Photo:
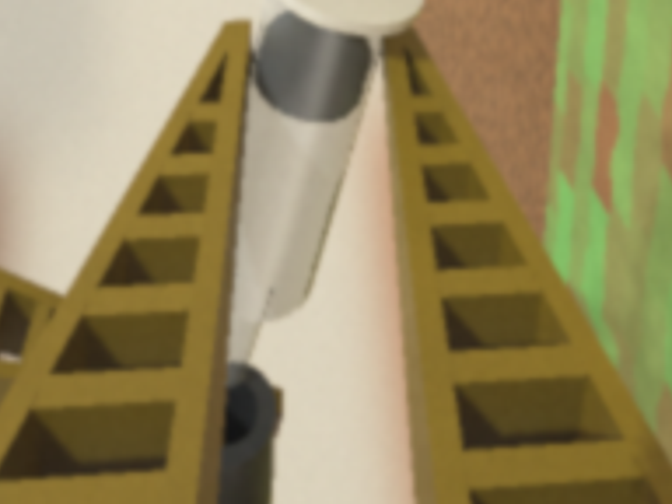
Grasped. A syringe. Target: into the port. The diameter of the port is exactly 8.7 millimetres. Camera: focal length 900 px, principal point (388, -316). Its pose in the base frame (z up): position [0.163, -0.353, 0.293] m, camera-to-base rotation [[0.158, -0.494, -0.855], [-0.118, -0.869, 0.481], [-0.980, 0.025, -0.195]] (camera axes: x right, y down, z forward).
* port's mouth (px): (228, 411)
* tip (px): (229, 370)
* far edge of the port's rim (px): (228, 379)
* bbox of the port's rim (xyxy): [197, 379, 258, 445]
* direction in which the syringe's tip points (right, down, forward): [-0.25, 0.94, 0.24]
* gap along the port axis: 3 mm
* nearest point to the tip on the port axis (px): (228, 396)
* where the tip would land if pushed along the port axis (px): (229, 385)
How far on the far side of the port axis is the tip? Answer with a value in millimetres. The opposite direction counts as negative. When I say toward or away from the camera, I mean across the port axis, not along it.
3
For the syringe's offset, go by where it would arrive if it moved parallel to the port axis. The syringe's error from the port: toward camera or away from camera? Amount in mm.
Away from camera, 3 mm.
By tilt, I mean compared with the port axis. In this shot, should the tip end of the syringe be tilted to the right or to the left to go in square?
It should be tilted to the right.
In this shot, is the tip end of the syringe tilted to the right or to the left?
It's tilted to the left.
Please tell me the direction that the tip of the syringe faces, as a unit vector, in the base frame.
[-0.71, -0.67, 0.22]
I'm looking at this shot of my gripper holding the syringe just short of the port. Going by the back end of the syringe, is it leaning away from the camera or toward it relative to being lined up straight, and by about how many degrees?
Away from the camera, 4.4°
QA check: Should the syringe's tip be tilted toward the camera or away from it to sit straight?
The tip should be tilted 4.4° away from the camera.
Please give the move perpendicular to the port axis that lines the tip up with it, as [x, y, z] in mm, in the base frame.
[2.2, -2.7, 0.3]
